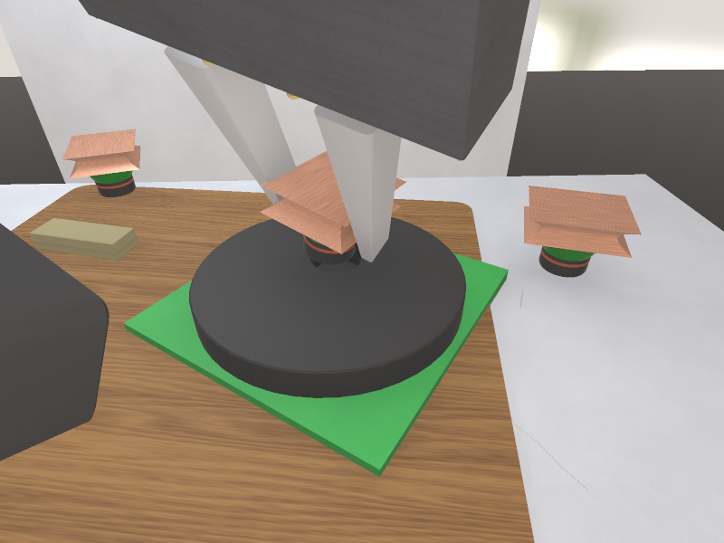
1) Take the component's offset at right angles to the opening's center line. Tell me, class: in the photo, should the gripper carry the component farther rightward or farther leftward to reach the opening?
It should carry it farther rightward.
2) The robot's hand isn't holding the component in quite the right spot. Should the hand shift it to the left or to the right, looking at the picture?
It should shift it to the right.
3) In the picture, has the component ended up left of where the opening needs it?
Yes
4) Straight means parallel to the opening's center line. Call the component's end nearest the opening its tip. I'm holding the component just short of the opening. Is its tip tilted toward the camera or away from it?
Away from the camera.
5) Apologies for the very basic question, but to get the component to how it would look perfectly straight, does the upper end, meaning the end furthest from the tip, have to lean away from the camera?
Yes
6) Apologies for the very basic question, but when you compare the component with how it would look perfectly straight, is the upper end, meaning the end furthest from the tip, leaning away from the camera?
No
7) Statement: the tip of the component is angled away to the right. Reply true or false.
false
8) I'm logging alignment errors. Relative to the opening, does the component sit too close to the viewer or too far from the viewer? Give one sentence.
It sits too close to the viewer.
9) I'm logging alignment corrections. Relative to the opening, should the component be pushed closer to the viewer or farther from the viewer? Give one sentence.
It should be pushed farther from the viewer.
